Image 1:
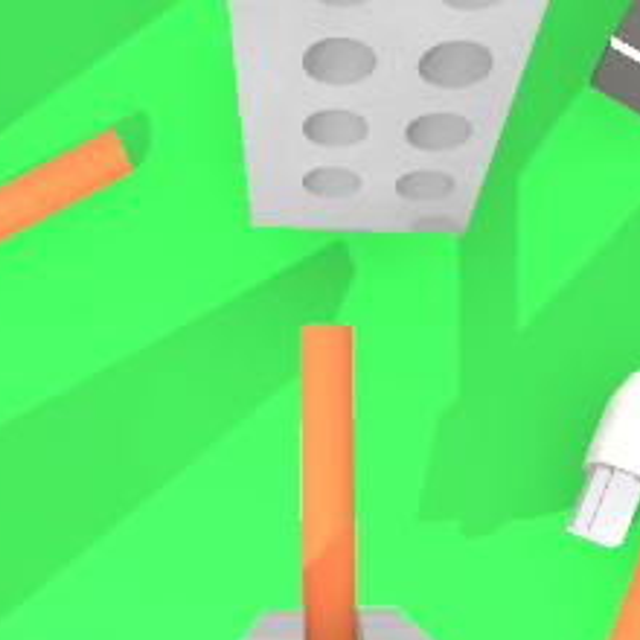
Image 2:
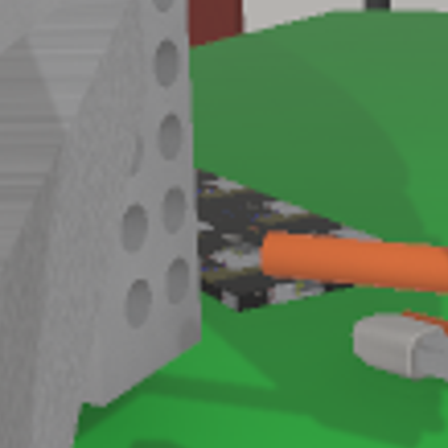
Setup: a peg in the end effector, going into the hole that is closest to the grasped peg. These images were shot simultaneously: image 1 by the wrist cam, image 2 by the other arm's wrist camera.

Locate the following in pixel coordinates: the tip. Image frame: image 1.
[325, 332]
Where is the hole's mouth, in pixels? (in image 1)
[335, 129]
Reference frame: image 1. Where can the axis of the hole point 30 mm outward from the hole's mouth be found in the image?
[324, 294]
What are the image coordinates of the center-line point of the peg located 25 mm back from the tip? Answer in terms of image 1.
[327, 467]
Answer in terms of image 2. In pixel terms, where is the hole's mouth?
[134, 228]
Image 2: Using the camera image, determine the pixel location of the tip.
[269, 253]
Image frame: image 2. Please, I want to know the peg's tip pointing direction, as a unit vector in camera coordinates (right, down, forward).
[-0.92, -0.04, 0.38]
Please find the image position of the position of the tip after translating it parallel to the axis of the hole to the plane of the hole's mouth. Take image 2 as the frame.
[136, 239]
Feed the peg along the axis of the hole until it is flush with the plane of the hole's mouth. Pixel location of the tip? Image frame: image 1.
[337, 138]
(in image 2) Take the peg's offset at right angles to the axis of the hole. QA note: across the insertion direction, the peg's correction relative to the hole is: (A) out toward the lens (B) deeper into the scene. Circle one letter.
A
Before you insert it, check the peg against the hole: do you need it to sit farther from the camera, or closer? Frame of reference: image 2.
Closer
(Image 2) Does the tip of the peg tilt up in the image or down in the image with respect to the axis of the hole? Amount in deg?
1° down
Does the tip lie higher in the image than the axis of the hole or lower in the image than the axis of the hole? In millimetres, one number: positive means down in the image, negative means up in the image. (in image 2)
2.5
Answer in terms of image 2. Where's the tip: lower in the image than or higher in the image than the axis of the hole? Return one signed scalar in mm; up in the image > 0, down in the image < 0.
-2.5
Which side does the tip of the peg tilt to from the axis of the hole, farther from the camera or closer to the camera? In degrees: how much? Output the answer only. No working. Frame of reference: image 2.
4° closer
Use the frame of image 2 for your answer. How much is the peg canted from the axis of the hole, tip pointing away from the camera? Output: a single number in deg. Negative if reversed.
-4
